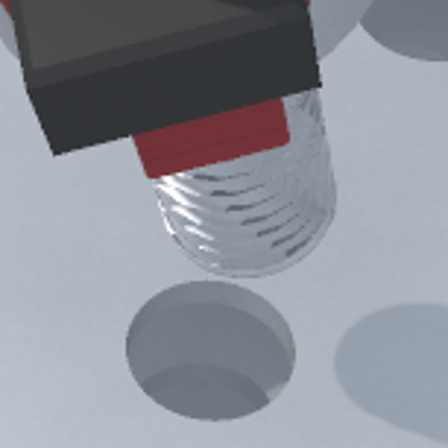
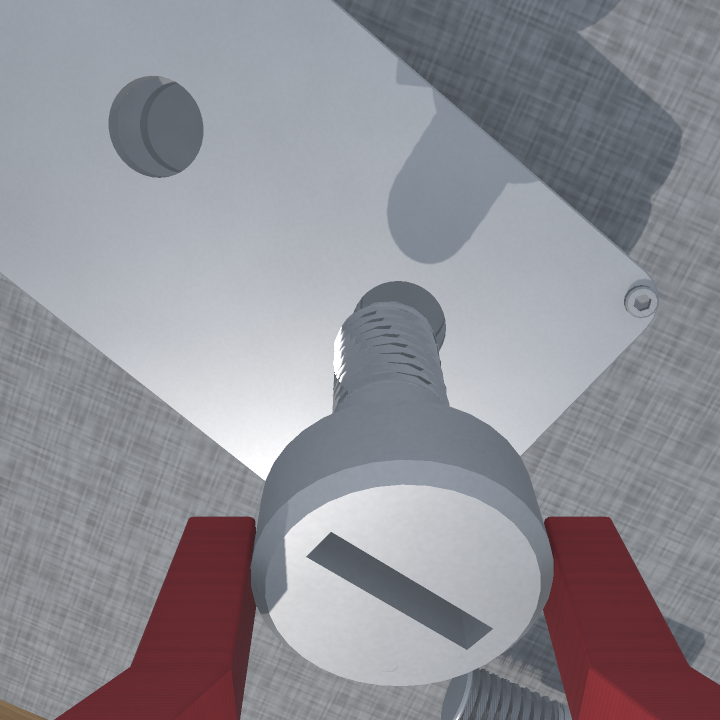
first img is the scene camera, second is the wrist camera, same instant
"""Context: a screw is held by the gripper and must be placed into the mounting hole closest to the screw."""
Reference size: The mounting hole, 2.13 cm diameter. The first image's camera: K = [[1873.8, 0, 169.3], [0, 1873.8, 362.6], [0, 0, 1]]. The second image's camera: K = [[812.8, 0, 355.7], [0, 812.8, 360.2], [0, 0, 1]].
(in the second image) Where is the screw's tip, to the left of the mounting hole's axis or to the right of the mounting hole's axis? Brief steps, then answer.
Tip at [385, 345], mounting hole at [398, 327]
Gap along the axis ≈ 27.1 mm
Pushed straight in, it lands at [395, 315]
Its miss has a component of 3.5 px to the left
Scale that way ≈ 4.45 px/mm
Offset = 3.5 / 4.45 = 0.8 mm
=> left
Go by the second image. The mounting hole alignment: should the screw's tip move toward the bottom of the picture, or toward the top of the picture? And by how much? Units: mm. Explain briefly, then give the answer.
Tip at [385, 345], mounting hole at [398, 327]
Gap along the axis ≈ 27.1 mm
Pushed straight in, it lands at [395, 315]
Its miss has a component of 12.7 px toward the top of the picture
Scale that way ≈ 4.34 px/mm
Offset = 12.7 / 4.34 = 2.9 mm
=> 2.9 mm down
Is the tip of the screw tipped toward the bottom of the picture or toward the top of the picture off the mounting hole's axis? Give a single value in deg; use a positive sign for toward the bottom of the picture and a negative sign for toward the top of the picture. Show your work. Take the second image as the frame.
Tip at [385, 345]
50 mm back along its center line: [397, 517]
If it were straight, that would be at [357, 440]
The difference has a component of 80.5 px toward the bottom of the picture
At about 6.78 px/mm, that's 80.5 / 6.78 = 11.9 mm
Its back end leans asin(11.9 / 50) = 14° that way, so its tip points toward the top of the picture
=> -14
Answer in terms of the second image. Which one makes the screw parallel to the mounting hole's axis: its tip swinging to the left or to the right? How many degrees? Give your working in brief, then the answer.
Tip at [385, 345]
50 mm back along its center line: [397, 517]
If it were straight, that would be at [357, 440]
The difference has a component of 39.1 px to the right
At about 7.33 px/mm, that's 39.1 / 7.33 = 5.3 mm
Its back end leans asin(5.3 / 50) = 6° that way, so its tip points to the left
=> 6° right
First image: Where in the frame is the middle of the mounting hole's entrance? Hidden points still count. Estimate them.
[210, 348]
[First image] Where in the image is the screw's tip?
[250, 205]
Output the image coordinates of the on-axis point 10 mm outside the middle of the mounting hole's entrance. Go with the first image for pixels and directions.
[216, 302]
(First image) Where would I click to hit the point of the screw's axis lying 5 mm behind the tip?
[245, 183]
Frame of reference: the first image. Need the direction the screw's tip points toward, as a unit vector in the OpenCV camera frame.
[0.16, 0.42, 0.89]
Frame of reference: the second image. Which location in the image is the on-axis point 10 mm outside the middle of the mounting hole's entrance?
[395, 338]
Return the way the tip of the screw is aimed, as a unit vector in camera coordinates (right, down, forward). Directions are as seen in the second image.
[0.00, -0.49, 0.87]
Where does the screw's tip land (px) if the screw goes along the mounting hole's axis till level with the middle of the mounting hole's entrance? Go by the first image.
[232, 340]
